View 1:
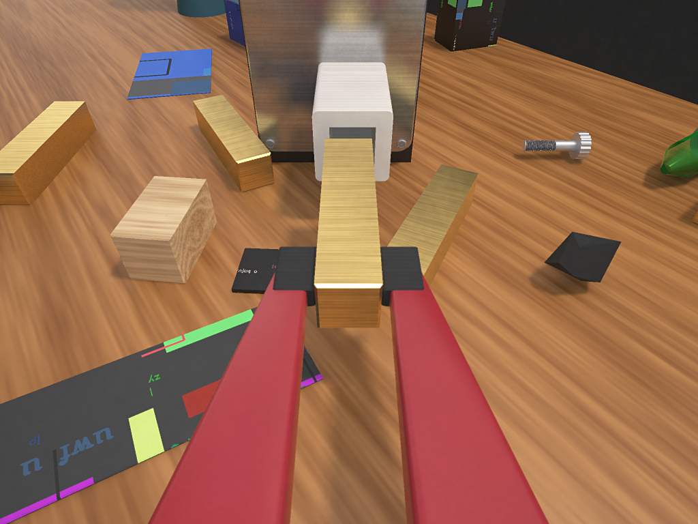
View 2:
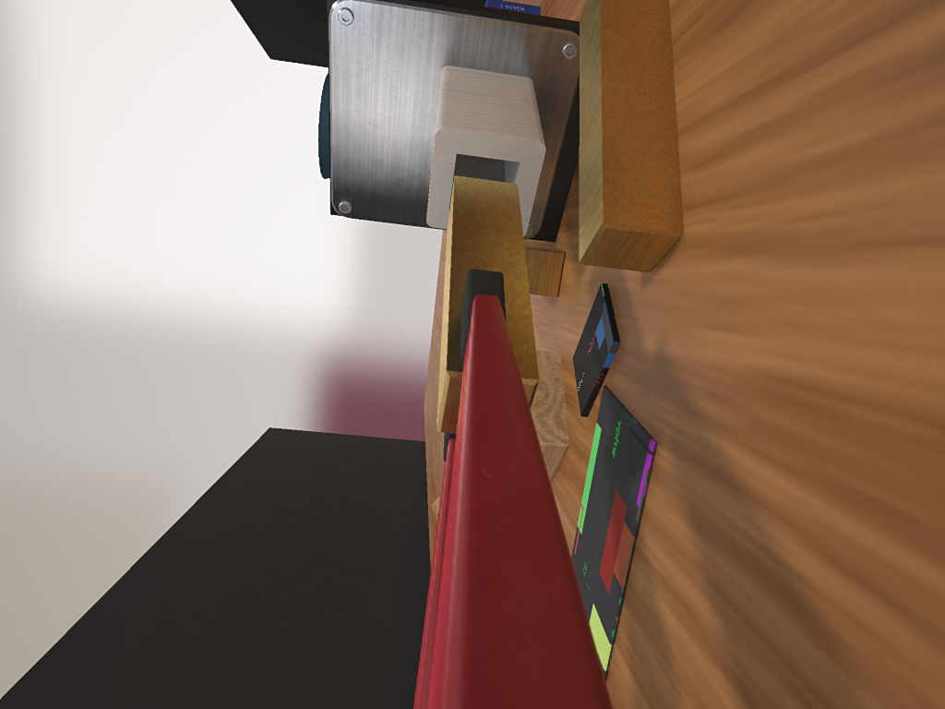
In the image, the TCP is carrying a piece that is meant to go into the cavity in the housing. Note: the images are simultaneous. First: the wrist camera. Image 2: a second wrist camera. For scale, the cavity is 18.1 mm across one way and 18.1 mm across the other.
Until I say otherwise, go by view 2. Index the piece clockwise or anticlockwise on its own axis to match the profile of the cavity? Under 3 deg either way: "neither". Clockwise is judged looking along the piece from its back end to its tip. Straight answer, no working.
neither
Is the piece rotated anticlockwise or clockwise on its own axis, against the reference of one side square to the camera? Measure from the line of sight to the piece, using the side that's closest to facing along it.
clockwise
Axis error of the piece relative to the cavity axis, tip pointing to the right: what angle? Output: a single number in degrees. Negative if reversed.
0
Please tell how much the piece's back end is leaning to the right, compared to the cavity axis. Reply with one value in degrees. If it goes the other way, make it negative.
0
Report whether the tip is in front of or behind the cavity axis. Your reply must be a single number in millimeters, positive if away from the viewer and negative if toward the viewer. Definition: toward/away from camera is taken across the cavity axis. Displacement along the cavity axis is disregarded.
1.5
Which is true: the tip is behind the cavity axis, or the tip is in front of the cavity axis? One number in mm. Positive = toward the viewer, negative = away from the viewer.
-1.5
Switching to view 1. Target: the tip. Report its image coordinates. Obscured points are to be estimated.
(348, 158)
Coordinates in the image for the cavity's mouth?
(352, 148)
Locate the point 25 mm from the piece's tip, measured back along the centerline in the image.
(348, 195)
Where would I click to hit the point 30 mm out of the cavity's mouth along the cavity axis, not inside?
(352, 191)
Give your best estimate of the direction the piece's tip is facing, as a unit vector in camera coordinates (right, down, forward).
[0.00, -0.69, 0.73]
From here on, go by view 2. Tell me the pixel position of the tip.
(481, 206)
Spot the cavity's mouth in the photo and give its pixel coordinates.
(483, 187)
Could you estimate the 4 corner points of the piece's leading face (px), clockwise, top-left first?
(456, 177), (514, 184), (504, 234), (450, 227)
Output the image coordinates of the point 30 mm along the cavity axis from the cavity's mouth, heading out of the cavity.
(485, 244)
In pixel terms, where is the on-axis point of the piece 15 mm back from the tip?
(482, 235)
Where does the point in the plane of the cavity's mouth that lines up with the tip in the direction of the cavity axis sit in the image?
(481, 191)
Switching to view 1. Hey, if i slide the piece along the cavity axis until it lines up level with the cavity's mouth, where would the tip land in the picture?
(348, 147)
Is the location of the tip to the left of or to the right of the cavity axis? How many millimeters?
left, 1.6 mm
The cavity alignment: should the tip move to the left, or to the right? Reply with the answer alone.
right
